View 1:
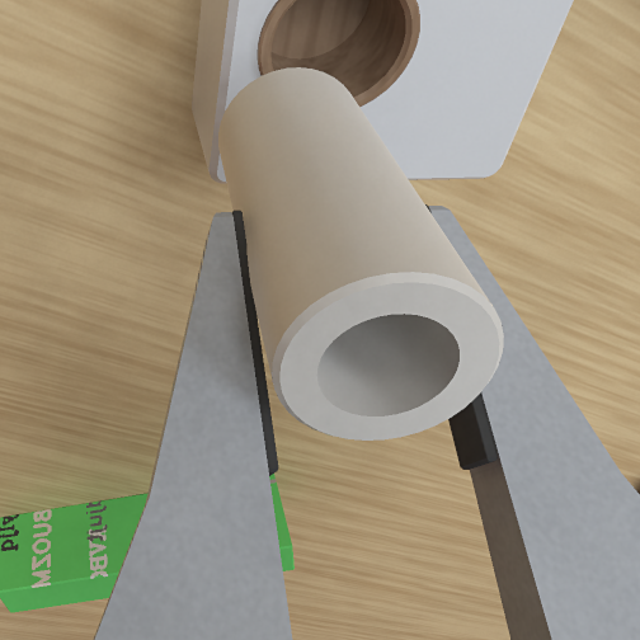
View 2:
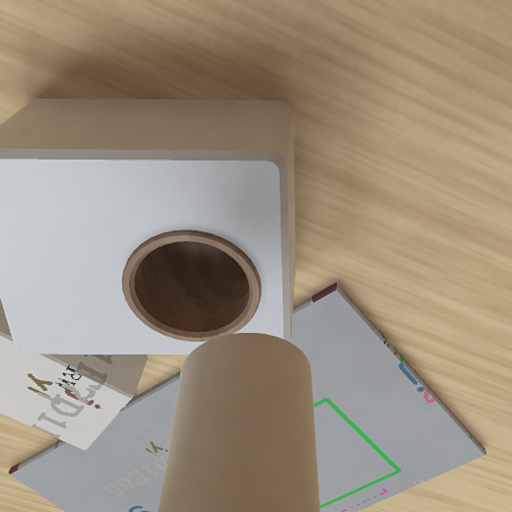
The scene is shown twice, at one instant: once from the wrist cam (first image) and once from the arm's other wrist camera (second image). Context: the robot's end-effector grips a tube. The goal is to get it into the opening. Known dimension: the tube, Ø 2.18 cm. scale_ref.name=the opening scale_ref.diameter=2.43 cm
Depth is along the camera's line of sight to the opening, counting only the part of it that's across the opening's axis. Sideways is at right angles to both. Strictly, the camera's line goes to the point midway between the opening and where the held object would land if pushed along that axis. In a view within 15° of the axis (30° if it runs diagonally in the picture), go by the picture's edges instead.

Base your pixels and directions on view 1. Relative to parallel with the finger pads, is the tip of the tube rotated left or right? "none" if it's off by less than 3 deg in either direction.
right

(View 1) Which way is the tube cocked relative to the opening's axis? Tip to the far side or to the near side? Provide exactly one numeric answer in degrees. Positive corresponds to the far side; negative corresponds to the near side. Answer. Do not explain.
+7.6

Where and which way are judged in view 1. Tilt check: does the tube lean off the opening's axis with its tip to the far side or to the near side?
far side

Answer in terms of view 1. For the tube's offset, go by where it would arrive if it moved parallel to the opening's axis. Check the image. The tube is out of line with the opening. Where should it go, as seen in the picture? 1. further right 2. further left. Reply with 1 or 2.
1
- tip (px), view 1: (288, 135)
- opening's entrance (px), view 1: (339, 45)
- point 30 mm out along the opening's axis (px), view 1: (398, 133)
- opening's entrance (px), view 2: (191, 291)
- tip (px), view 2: (246, 376)
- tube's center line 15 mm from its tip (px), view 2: (242, 468)
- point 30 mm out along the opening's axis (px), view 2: (151, 417)
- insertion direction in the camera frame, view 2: [-0.01, -0.42, 0.91]
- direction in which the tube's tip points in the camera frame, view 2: [-0.08, -0.52, 0.85]
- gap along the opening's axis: 25 mm
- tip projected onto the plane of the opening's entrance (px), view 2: (261, 279)
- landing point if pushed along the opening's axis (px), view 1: (255, 63)

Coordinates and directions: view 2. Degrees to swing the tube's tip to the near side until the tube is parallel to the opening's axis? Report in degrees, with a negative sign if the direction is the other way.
-5.1

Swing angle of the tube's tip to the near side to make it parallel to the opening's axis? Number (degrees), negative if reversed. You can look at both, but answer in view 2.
-5.1
